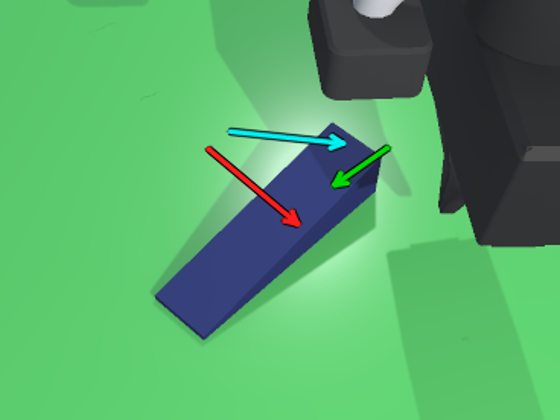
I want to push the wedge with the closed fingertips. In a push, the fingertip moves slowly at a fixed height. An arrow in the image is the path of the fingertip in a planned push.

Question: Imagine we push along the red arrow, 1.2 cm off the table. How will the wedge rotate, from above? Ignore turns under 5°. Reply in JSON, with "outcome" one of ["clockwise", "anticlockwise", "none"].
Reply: {"outcome": "anticlockwise"}
